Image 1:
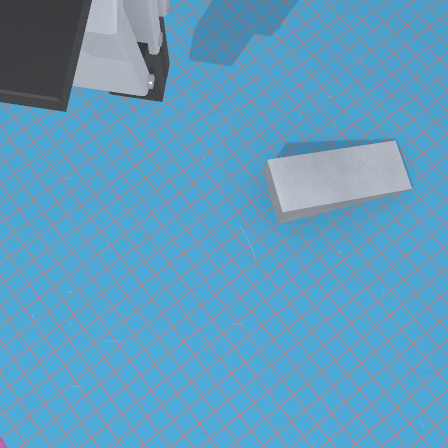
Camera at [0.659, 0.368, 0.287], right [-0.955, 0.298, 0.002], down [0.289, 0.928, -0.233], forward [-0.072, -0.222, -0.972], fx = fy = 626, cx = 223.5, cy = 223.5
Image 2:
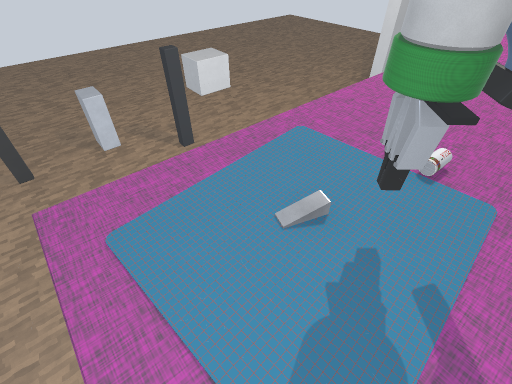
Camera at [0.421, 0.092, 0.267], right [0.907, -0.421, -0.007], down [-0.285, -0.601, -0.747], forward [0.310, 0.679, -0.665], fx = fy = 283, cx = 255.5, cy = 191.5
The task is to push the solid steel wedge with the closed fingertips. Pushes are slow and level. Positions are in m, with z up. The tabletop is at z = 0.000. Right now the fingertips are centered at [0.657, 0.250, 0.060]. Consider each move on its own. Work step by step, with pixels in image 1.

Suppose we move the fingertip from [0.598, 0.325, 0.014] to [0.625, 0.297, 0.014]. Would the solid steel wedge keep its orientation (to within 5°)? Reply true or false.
Center of mass: [322, 182]
Path: [326, 236] to [248, 197]
Looking along the push, its line passes 0.024 m left of the center of mass.
Pushing on the left turns it clockwise.
Answer: false

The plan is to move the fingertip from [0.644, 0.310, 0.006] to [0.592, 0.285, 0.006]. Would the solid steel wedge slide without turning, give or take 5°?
Center of mass: [322, 182]
Path: [217, 239] to [305, 157]
Looking along the push, its line passes 0.014 m left of the center of mass.
Pushing on the left turns it clockwise.
Answer: No.

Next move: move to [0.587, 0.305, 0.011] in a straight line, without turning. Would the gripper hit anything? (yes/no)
Path of the gripper's tip: [139, 78] to [332, 191]
Height above the table: 0.060 m to 0.011 m
After 0.080 m, a finger hits the solid steel wedge at [274, 168].
Answer: yes

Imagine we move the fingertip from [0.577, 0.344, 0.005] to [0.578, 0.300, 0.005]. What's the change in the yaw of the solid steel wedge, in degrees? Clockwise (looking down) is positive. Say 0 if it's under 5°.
Center of mass: [322, 182]
Path: [379, 266] to [345, 178]
Looking along the push, its line passes 0.011 m right of the center of mass.
Pushing on the right turns it counterclockwise.
Answer: -37

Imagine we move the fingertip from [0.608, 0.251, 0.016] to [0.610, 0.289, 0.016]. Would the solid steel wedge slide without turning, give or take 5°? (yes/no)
Center of mass: [322, 182]
Path: [252, 94] to [274, 168]
Looking along the push, its line passes 0.022 m right of the center of mass.
Pushing on the right turns it counterclockwise.
Answer: no

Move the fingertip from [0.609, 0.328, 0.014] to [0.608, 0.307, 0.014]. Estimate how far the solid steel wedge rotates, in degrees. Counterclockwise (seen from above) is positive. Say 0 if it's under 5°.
Center of mass: [322, 182]
Path: [304, 250] to [291, 206]
Looking along the push, its line passes 0.018 m left of the center of mass.
Pushing on the left turns it clockwise.
Answer: -20
